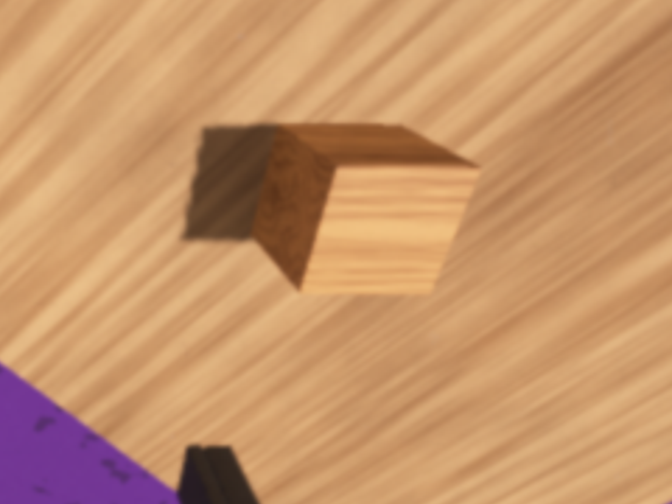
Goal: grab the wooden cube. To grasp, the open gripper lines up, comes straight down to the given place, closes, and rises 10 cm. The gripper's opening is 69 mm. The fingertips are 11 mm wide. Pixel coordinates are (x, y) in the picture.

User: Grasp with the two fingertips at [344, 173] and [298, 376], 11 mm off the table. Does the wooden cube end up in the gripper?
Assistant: No
